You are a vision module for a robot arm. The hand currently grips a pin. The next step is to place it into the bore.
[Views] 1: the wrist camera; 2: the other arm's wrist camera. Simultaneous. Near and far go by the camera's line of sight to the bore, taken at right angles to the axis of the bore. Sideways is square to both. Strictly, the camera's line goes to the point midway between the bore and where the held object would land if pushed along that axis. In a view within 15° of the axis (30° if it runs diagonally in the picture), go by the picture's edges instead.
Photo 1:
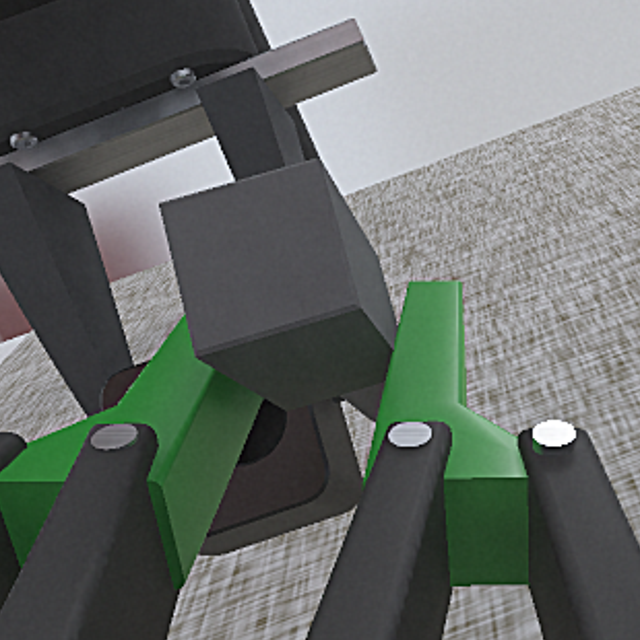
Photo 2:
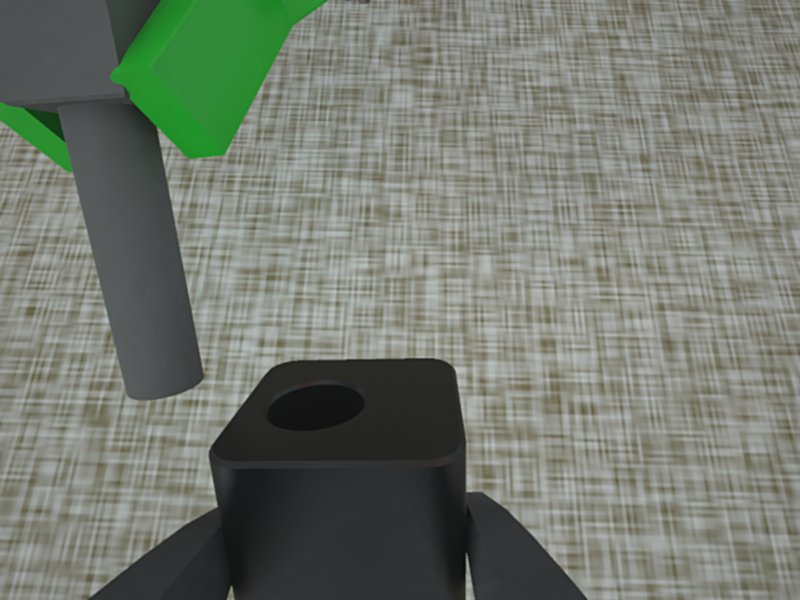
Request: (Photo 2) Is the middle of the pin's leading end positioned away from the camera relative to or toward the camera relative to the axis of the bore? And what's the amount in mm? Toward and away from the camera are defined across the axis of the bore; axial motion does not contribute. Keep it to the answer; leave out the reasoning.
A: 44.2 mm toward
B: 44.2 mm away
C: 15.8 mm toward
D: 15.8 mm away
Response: D

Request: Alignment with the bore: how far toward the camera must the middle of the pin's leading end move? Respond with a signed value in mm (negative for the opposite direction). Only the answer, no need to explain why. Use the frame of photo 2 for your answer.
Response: +15.8

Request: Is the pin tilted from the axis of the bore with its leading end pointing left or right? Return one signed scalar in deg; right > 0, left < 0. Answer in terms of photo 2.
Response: +1

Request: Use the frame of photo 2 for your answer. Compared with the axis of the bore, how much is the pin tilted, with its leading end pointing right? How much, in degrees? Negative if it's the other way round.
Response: +1

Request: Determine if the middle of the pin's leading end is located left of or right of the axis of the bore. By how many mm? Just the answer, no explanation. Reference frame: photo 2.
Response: left, 23.8 mm

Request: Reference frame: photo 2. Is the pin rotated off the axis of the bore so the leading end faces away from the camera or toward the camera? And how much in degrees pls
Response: toward, 1°

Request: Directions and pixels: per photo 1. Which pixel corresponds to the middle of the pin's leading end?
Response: [389, 391]

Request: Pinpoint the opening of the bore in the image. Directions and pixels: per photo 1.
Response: [240, 419]

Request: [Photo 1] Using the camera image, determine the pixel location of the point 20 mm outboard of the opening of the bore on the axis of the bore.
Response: [200, 401]

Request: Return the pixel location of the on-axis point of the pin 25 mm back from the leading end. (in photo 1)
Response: [363, 364]

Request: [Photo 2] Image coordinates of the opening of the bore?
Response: [316, 402]

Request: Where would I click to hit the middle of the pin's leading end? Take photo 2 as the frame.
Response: [166, 383]

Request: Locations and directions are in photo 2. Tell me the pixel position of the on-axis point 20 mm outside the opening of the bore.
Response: [304, 289]

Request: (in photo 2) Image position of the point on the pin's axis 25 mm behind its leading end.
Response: [137, 246]

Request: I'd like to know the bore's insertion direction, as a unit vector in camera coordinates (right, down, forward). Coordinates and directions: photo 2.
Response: [0.03, 0.96, 0.28]

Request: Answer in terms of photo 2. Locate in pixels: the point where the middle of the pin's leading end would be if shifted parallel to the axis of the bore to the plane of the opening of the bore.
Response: [168, 392]

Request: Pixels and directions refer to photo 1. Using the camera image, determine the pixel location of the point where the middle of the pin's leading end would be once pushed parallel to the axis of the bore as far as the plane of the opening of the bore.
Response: [391, 392]
